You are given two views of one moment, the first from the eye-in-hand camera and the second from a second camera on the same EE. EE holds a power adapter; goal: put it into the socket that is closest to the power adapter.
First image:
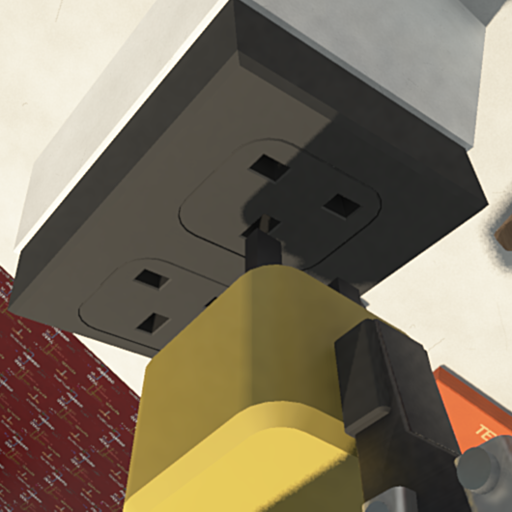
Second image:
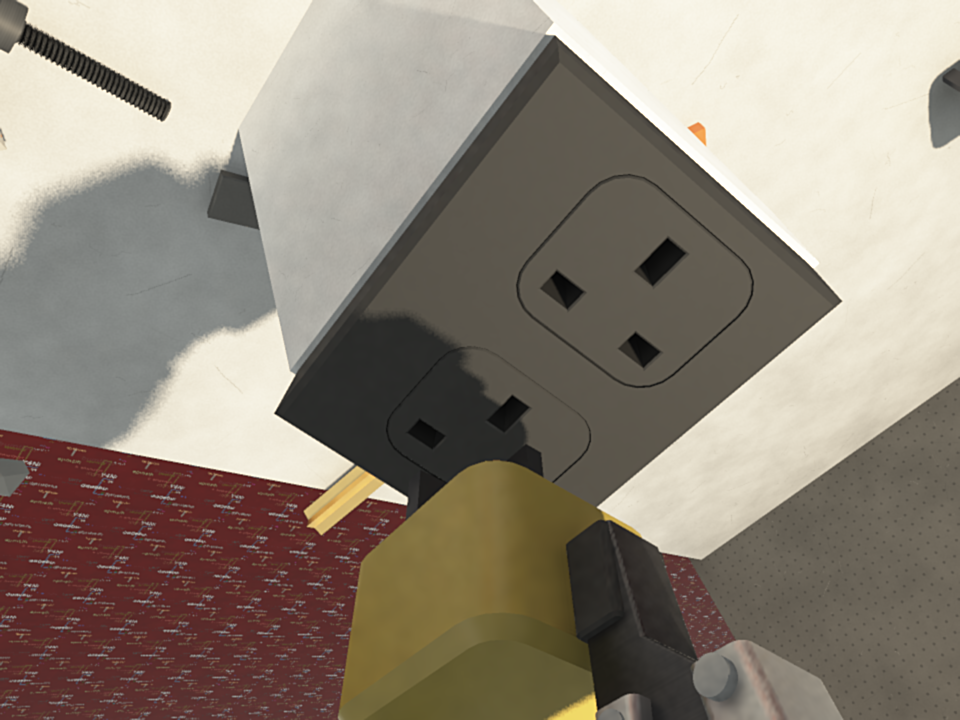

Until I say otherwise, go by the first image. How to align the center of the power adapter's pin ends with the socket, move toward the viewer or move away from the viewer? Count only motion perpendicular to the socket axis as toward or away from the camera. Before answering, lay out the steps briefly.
The first image: tip at (275, 288), socket at (280, 212)
The second image: tip at (497, 477), socket at (487, 435)
Let g be the gap along the axis, d the offset away from the first image's camera, and s the offset to the right in the first image
s ≈ -3.3 mm
In the first image it looks 16.4 mm out along the axis: 0.74 g + 0.67 d + 0.01 s = 16.4
In the second image it looks 8.4 mm out along the axis: 0.58 g - 0.8 d + 0.14 s = 8.4
Solving: g = 19.5 mm, d = 3.0 mm
Final answer: Toward
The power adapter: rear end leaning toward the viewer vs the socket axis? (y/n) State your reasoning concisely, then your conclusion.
If it were straight, the power adapter would be seen about 54° from end-on
It's seen about 45° from end-on
Its rear end leans 54 - 45 = 9° toward the viewer, so its tip points away from the viewer
Final answer: Yes
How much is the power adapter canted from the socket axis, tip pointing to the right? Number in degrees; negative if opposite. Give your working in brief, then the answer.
Tip at (275, 288)
30 mm back along its center line: (279, 406)
If it were straight, that would be at (289, 420)
The difference has a component of 8.1 px to the left
At about 5.41 px/mm, that's 8.1 / 5.41 = 1.5 mm
Its rear end leans asin(1.5 / 30) = 3° that way, so its tip points to the right
Final answer: +3
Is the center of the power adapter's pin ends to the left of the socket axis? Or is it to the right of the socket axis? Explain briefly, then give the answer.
Tip at (275, 288), socket at (280, 212)
Gap along the axis ≈ 19.3 mm
Pushed straight in, it lands at (267, 222)
Its miss has a component of 14.0 px to the left
Scale that way ≈ 4.23 px/mm
Offset = 14.0 / 4.23 = 3.3 mm
Final answer: Left
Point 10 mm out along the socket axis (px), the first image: (284, 245)
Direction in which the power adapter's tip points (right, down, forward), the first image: [0.00, -0.58, 0.81]
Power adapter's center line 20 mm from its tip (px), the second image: (499, 557)
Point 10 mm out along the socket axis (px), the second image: (485, 461)
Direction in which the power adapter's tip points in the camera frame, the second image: [0.00, -0.63, 0.78]
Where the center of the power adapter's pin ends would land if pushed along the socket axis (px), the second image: (500, 424)
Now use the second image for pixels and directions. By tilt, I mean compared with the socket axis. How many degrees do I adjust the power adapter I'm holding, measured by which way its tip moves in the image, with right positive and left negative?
4°
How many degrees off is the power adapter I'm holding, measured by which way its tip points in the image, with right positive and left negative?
-4°
